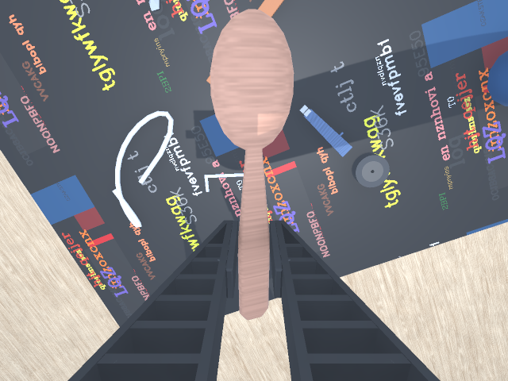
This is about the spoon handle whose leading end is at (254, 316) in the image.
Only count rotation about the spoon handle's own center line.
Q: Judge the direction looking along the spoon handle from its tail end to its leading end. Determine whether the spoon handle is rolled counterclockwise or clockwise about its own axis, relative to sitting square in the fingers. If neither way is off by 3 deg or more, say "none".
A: Counterclockwise
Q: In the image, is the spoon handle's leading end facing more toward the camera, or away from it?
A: Away
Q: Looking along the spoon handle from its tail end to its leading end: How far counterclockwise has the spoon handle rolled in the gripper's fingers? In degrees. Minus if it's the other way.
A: 19
